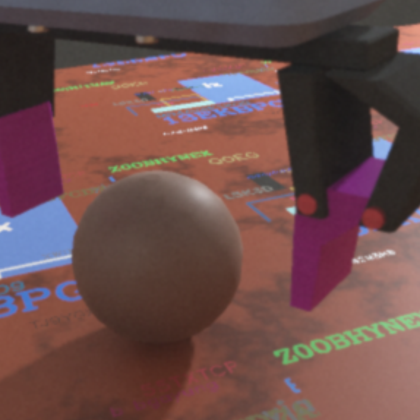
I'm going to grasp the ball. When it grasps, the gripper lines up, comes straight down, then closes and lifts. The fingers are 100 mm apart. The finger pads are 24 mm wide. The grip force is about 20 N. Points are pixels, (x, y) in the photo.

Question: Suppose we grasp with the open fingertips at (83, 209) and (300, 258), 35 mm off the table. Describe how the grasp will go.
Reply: It's held firmly, and lifts cleanly.
